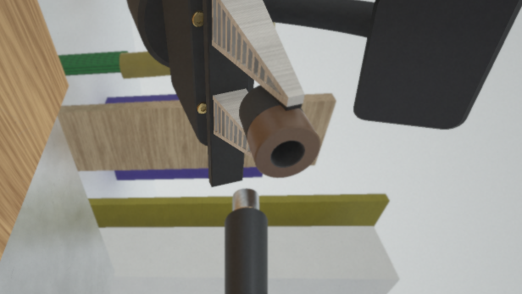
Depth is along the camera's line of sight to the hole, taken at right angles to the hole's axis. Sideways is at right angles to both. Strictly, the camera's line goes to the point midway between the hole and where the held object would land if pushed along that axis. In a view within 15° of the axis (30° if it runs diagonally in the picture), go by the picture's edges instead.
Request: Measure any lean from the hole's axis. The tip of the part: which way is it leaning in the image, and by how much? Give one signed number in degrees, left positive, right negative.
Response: -13°

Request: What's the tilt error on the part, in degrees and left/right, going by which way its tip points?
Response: 13° right

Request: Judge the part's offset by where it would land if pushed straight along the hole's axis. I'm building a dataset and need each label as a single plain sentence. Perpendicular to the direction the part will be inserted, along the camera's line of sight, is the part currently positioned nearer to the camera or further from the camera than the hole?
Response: It is positioned further from the camera.

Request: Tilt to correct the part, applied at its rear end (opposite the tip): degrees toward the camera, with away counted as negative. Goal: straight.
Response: 7°

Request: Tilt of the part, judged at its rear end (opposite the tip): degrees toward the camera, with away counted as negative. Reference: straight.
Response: -7°

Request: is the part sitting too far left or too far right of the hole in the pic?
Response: too far left
